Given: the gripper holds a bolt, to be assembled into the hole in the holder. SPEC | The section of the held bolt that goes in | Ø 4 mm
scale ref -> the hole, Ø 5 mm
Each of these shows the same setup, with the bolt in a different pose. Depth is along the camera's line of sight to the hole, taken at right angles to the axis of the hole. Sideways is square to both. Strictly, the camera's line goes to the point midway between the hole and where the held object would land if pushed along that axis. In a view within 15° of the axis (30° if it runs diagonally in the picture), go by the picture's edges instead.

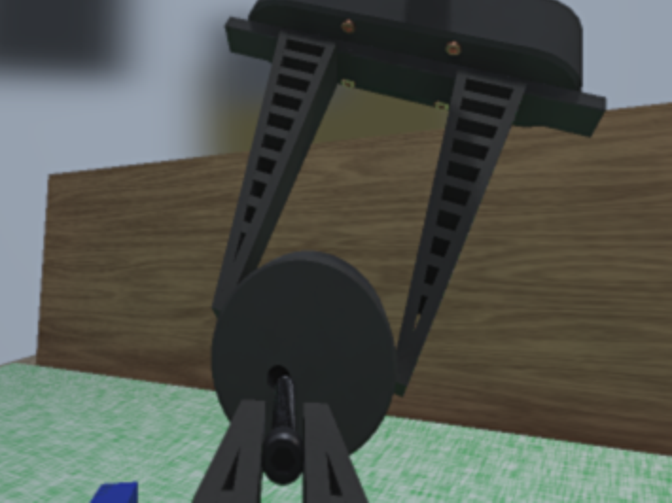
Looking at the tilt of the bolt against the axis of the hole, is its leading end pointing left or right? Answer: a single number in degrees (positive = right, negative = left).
-6

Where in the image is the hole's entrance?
(278, 378)

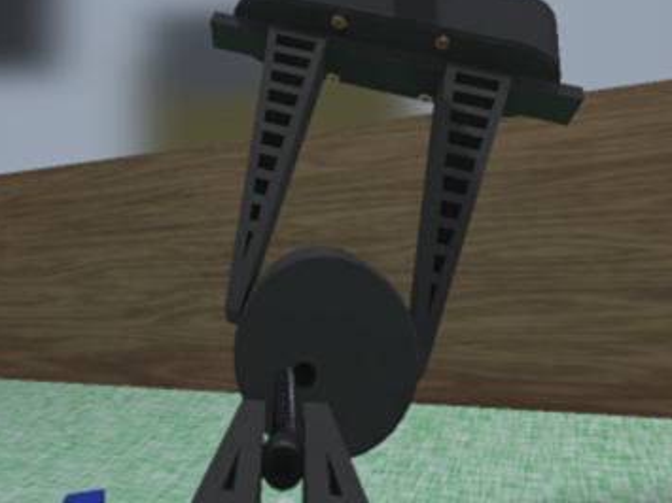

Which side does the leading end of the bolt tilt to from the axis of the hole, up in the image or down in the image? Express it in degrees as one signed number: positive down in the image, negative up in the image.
-5

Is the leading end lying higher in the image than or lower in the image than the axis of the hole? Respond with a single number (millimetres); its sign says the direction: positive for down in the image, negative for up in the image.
-1.2

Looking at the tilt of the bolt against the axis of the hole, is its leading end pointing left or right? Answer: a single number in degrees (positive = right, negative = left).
0

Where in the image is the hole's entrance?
(304, 375)

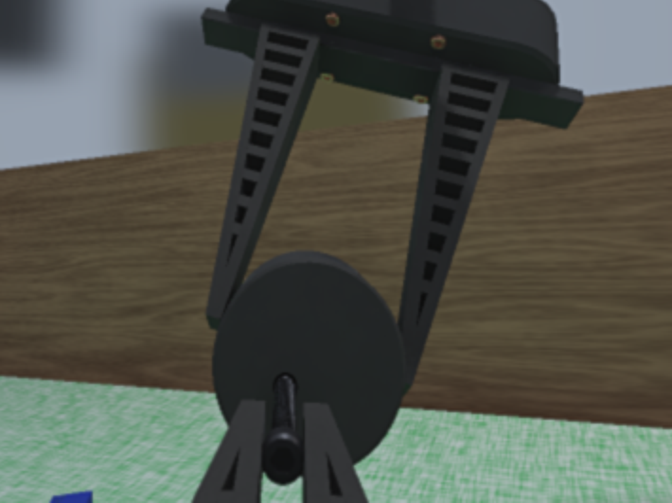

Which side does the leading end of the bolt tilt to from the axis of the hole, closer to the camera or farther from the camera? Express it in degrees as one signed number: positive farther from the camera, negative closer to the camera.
0

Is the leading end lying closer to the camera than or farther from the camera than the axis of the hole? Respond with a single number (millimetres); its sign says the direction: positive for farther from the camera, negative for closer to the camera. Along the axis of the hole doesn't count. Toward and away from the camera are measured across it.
0.0

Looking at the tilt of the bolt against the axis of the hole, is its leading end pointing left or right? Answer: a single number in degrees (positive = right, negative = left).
0

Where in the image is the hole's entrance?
(285, 386)

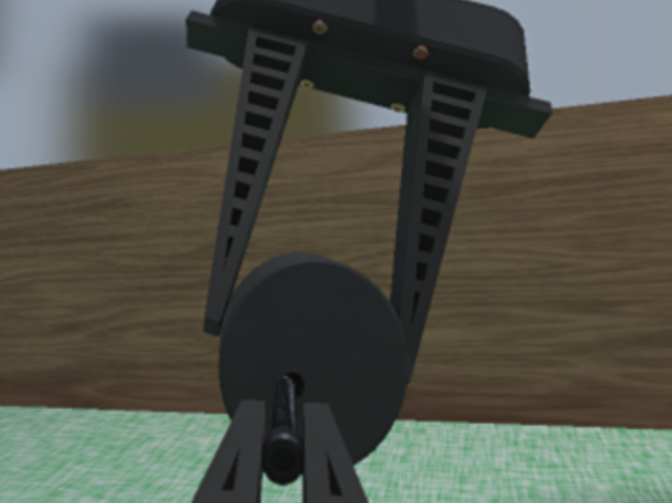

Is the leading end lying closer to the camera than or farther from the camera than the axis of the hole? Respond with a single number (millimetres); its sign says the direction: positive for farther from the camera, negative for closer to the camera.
-0.7

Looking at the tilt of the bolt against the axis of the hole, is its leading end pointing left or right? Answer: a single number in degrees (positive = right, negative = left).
7

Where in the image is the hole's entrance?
(292, 386)

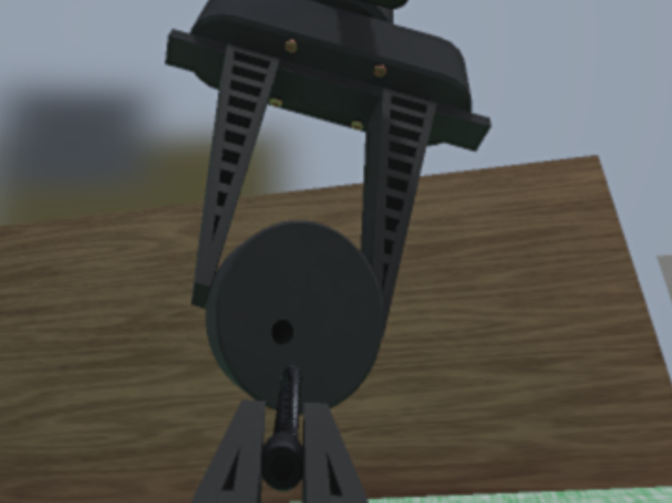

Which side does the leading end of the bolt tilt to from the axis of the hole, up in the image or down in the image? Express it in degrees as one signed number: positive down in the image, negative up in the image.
-15

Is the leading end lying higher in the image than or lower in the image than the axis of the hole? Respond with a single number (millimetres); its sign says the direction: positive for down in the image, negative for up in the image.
7.4

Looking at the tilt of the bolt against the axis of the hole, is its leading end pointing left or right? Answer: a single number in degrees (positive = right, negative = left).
16

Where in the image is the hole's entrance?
(282, 332)

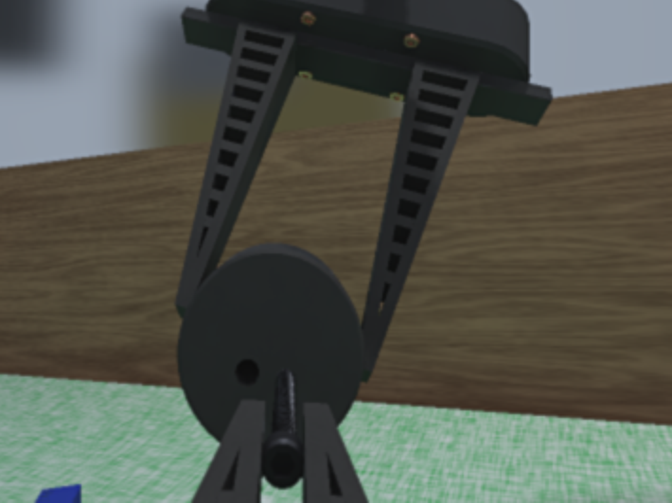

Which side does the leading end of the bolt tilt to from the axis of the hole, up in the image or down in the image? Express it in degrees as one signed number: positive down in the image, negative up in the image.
-3

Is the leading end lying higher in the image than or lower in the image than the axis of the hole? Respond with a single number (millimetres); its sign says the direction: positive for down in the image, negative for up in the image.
0.2

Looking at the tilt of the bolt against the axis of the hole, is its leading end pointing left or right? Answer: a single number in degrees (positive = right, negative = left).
0

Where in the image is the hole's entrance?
(247, 372)

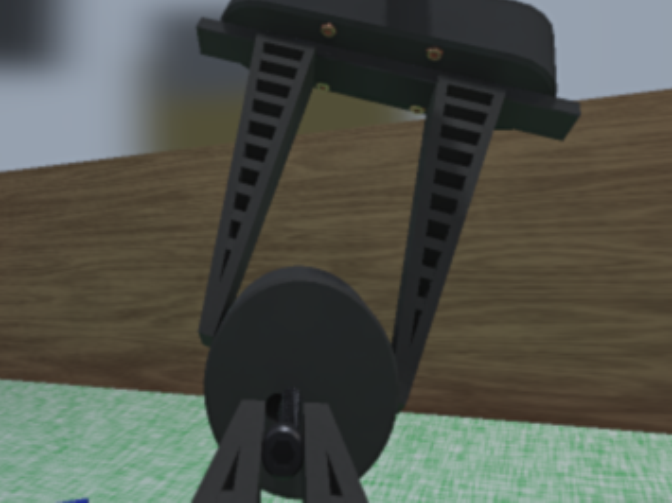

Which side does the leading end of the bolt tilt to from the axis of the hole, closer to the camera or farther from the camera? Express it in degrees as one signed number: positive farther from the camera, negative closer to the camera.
5

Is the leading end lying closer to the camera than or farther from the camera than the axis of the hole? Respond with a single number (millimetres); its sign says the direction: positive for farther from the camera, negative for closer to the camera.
-1.8

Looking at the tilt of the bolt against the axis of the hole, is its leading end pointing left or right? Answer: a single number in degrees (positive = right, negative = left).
2

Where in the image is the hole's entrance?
(277, 407)
